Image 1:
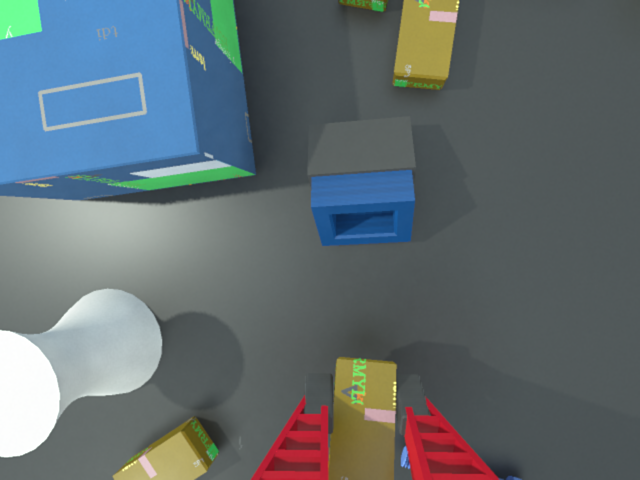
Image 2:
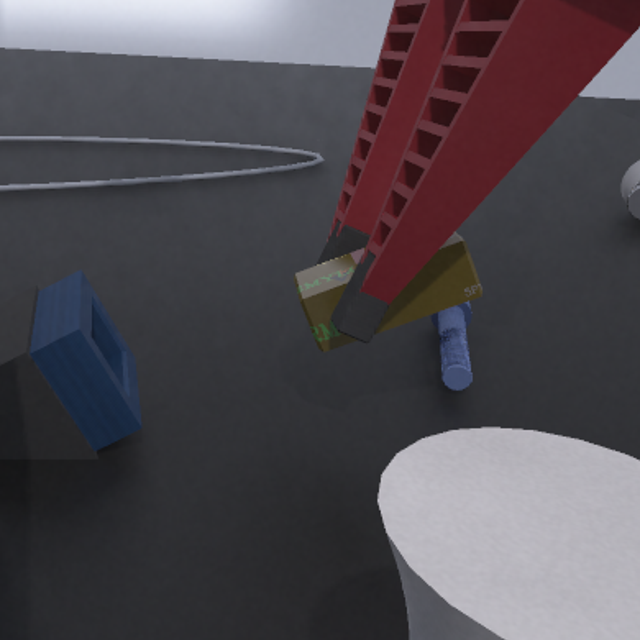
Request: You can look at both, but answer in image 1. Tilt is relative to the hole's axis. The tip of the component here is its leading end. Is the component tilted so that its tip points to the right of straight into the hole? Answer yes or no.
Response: yes
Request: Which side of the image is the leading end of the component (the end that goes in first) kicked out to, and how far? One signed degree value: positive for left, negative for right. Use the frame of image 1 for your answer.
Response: -5°
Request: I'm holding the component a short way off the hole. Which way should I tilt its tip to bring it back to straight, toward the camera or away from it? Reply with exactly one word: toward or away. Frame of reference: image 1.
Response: away
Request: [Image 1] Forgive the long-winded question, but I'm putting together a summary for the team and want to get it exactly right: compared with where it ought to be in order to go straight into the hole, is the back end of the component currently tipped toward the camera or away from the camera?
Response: Away
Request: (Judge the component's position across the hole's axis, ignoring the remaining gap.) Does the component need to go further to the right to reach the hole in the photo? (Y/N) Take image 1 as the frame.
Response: Y
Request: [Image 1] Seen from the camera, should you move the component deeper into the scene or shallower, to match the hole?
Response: Shallower
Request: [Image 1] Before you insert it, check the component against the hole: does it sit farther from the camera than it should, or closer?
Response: Farther
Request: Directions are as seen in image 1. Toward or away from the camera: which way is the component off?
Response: Away from the camera
